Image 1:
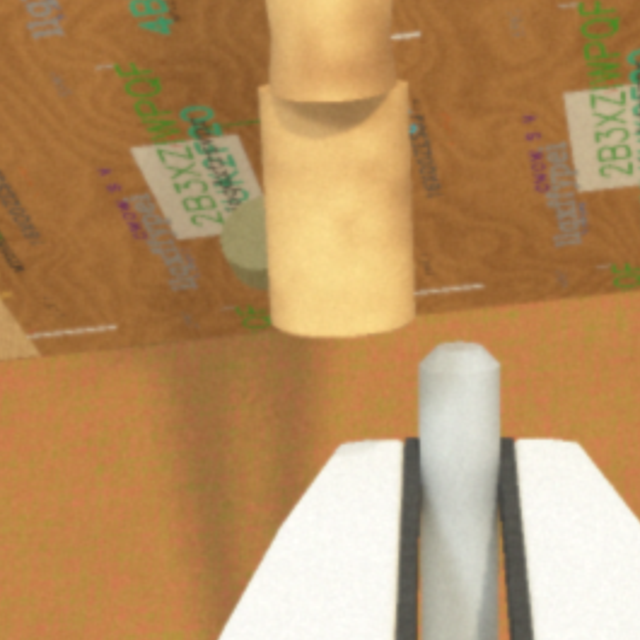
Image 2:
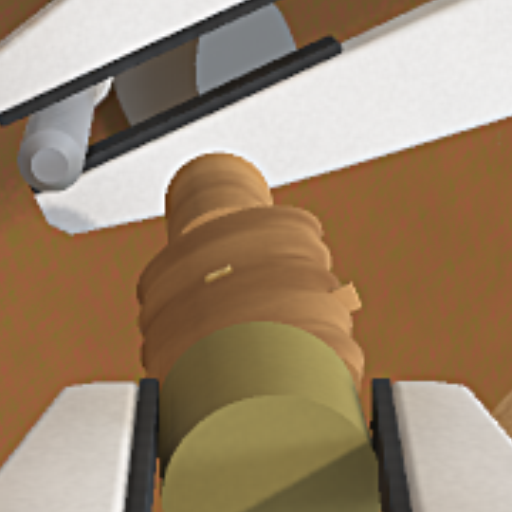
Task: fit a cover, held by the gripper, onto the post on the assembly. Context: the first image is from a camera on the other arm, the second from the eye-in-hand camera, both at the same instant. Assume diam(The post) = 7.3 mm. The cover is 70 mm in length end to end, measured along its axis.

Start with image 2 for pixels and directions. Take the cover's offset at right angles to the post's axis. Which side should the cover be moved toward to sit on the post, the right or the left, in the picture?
left

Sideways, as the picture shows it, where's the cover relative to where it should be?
Too far right

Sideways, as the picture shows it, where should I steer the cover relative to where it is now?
Further left

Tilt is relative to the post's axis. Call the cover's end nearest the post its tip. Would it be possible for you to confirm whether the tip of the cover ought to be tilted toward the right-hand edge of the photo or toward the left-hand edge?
It ought to be tilted toward the right-hand edge.
